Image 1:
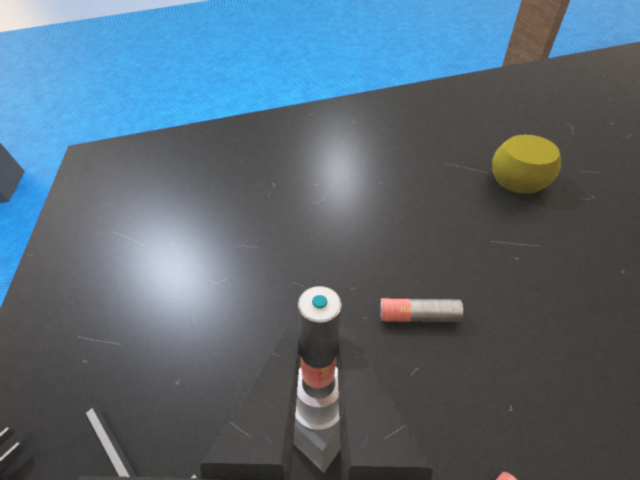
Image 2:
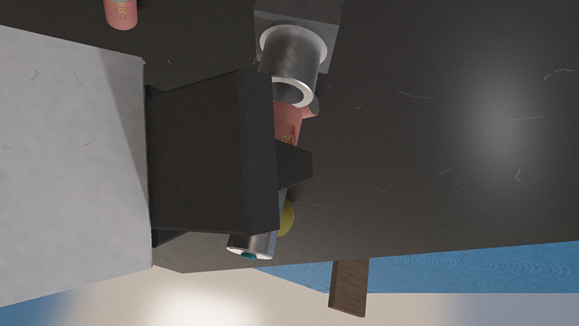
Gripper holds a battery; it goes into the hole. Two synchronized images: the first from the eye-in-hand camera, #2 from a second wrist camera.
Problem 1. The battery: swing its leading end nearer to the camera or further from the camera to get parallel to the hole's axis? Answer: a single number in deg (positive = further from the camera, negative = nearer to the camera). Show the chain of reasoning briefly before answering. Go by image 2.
If it were straight, the battery would be seen about 63° from end-on
It's seen about 62° from end-on
Its tail end leans 63 - 62 = 1° nearer to the camera, so its leading end points further from the camera
Answer: -1
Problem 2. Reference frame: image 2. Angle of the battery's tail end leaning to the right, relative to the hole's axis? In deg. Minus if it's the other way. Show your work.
Leading end at [282, 111]
50 mm back along its center line: [249, 254]
If it were straight, that would be at [252, 255]
The difference has a component of 3.4 px to the left
At about 3.29 px/mm, that's 3.4 / 3.29 = 1.0 mm
Its tail end leans asin(1.0 / 50) = 1° that way, so its leading end points to the right
Answer: -1
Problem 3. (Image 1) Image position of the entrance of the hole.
[318, 381]
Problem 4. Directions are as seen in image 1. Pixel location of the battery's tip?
[318, 371]
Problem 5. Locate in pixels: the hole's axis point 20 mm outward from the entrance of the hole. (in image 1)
[319, 358]
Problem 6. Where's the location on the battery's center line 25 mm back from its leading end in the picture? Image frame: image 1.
[318, 341]
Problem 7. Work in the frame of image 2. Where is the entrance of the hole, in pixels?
[283, 93]
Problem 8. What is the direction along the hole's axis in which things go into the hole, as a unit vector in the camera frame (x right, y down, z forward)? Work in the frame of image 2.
[0.18, -0.93, 0.33]
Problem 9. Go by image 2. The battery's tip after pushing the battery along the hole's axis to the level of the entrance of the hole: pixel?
[286, 95]
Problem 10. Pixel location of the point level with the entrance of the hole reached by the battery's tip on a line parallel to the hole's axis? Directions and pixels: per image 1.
[318, 379]
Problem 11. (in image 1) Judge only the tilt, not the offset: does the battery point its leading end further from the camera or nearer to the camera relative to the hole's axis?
further
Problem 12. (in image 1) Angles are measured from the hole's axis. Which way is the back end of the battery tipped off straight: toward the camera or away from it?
The back end is tipped toward the camera.
